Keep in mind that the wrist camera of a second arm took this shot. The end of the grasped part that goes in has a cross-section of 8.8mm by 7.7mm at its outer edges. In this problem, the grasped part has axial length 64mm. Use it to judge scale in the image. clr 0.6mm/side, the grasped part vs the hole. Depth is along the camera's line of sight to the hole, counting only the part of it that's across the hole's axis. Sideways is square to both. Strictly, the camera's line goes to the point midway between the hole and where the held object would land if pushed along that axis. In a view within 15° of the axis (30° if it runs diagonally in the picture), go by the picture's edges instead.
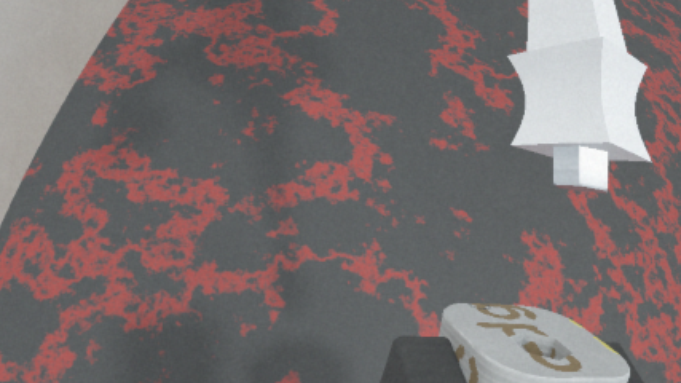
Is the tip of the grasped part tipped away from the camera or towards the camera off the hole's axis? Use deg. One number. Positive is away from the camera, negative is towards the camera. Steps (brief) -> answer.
If it were straight, the grasped part would be seen about 88° from end-on
It's seen about 95° from end-on
Its back end leans 95 - 88 = 7° away from the camera, so its tip points towards the camera
=> -7

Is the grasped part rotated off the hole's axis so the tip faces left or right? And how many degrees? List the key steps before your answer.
Tip at (581, 189)
20 mm back along its center line: (576, 50)
If it were straight, that would be at (591, 47)
The difference has a component of 15.1 px left
At about 7.05 px/mm, that's 15.1 / 7.05 = 2.1 mm
Its back end leans asin(2.1 / 20) = 6° that way, so its tip points right
=> 6° right

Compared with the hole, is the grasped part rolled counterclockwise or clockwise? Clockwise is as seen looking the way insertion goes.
counterclockwise
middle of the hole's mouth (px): (541, 344)
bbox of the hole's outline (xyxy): [511, 331, 571, 359]
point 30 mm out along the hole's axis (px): (577, 138)
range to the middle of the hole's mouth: 7.8 cm
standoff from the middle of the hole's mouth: 23.3 mm
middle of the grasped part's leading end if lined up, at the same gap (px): (572, 187)
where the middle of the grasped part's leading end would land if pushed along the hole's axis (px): (549, 345)
